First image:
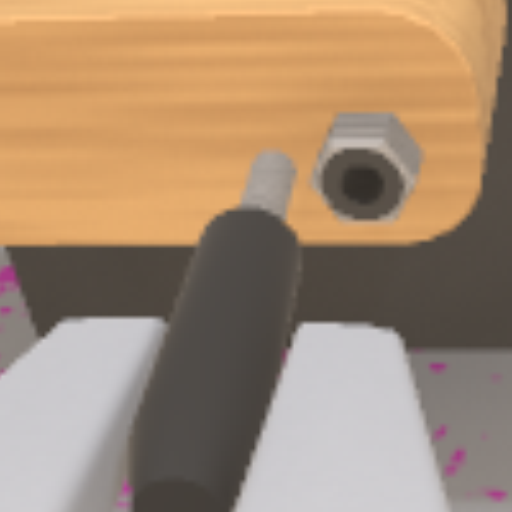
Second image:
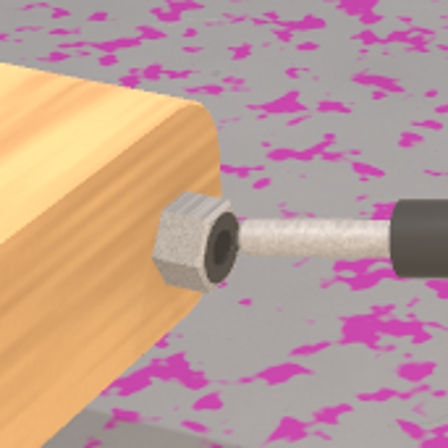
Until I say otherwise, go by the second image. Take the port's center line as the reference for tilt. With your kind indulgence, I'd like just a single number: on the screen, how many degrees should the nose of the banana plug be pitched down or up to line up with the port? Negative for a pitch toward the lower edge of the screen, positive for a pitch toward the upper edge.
+11.1°
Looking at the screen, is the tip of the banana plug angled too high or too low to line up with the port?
Too low
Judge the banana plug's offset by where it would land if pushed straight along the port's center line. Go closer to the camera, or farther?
Farther.
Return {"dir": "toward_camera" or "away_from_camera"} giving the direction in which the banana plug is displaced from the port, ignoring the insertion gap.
{"dir": "toward_camera"}
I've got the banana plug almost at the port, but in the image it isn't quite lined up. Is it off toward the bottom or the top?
top
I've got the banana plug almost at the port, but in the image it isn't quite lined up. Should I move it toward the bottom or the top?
bottom
